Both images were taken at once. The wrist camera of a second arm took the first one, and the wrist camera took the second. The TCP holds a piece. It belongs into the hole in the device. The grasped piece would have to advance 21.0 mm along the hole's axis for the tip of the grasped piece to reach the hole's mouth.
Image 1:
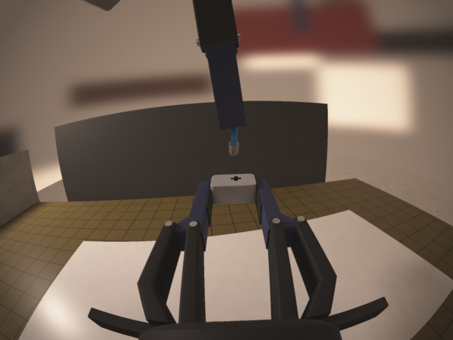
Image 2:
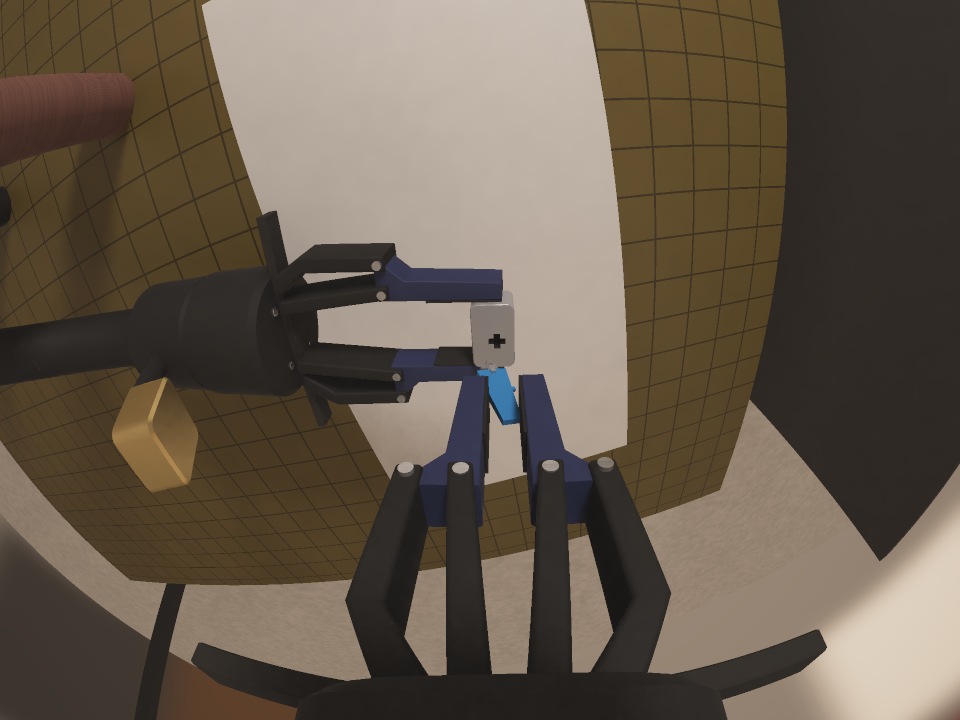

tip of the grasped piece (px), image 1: (233, 155)
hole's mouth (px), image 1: (235, 178)
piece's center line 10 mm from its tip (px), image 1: (234, 141)
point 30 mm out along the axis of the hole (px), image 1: (234, 141)
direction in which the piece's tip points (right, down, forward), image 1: [-0.03, 0.99, 0.14]
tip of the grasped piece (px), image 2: (487, 363)
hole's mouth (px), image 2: (497, 341)
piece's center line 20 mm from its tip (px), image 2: (499, 393)
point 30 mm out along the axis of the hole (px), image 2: (497, 377)
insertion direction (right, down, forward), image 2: [0.00, -0.55, 0.83]
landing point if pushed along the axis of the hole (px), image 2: (487, 339)
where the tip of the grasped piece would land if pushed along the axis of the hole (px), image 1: (234, 181)
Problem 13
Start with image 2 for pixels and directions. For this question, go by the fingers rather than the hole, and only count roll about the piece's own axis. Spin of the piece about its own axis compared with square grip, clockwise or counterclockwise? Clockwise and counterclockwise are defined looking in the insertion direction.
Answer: clockwise
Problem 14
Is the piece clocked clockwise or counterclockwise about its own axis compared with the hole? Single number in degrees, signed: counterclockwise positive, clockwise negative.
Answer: -8
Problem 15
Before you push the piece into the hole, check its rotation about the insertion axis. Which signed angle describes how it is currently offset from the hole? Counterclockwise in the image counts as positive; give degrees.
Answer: -8°
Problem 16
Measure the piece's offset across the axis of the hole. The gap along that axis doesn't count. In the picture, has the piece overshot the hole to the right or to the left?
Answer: It has overshot to the left.
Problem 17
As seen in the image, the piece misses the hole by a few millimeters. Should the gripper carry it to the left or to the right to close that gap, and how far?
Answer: To the right, 4 mm
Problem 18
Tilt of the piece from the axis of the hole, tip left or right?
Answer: left
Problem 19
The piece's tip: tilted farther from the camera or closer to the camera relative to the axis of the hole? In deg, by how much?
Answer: 3° closer
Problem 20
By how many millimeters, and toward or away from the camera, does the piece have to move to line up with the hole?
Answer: 1 mm away from the camera.
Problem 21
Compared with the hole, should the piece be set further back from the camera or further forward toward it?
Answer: Further back
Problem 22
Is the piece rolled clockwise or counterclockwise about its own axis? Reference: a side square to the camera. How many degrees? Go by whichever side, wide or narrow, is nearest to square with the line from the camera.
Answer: 24° clockwise
